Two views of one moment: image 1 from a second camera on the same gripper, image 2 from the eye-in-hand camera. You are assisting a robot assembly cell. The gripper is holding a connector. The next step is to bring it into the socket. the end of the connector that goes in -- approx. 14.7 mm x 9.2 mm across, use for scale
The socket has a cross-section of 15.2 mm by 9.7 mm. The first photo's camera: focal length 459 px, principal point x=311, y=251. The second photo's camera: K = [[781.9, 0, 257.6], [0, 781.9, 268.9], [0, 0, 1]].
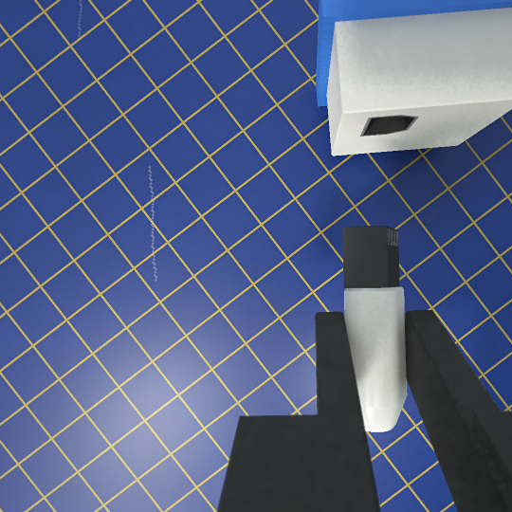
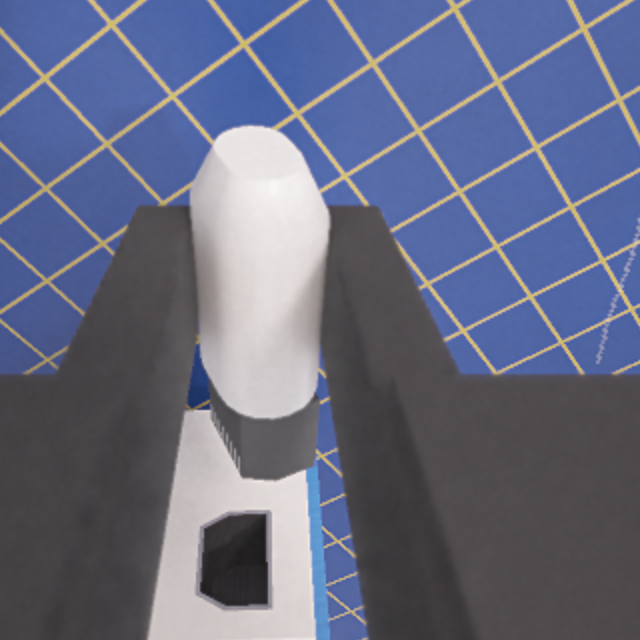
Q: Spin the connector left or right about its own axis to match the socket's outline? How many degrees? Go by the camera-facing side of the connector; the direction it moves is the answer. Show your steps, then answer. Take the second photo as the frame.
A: Across its tip, its midline runs from x=226, y=449 to x=289, y=425
Matched to the socket, that would run from x=223, y=437 to x=292, y=437
So it's rolled about 25° right
Final answer: 25° left
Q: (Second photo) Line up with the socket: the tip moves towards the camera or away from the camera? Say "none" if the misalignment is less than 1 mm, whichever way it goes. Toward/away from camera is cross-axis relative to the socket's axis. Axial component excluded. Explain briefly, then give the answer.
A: The second photo: tip at x=258, y=437, socket at x=234, y=558
The first photo: tip at x=372, y=228, socket at x=388, y=125
Let g be the gap along the axis, d the offset away from the second photo's camera, and s the offset to the right in the second photo
s ≈ 5.2 mm
In the second photo it looks 14.4 mm out along the axis: 0.56 g + 0.83 d - 0.03 s = 14.4
In the first photo it looks 22.4 mm out along the axis: 0.97 g + 0.23 d - 0.02 s = 22.4
Solving: g = 22.7 mm, d = 2.2 mm
Final answer: towards
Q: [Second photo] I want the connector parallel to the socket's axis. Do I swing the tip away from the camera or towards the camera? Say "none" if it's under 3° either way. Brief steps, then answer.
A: If it were straight, the connector would be seen about 42° from end-on
It's seen about 38° from end-on
Its tail end leans 42 - 38 = 4° towards the camera, so its tip points away from the camera
Final answer: towards
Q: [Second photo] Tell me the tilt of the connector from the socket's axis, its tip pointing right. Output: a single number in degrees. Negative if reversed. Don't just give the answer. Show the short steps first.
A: Tip at x=258, y=437
30 mm back along its center line: x=258, y=264
If it were straight, that would be at x=240, y=252
The difference has a component of 15.6 px right
At about 9.13 px/mm, that's 15.6 / 9.13 = 1.7 mm
Its tail end leans asin(1.7 / 30) = 3° that way, so its tip points left
Final answer: -3
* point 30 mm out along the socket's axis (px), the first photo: x=399, y=259
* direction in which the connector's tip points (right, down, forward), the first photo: [-0.02, -1.00, 0.06]
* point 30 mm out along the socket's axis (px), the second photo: x=214, y=415
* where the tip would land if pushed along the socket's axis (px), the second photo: x=268, y=540
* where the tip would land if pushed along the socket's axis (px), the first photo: x=364, y=130
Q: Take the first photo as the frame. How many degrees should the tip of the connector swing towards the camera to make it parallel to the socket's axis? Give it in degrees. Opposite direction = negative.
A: 5
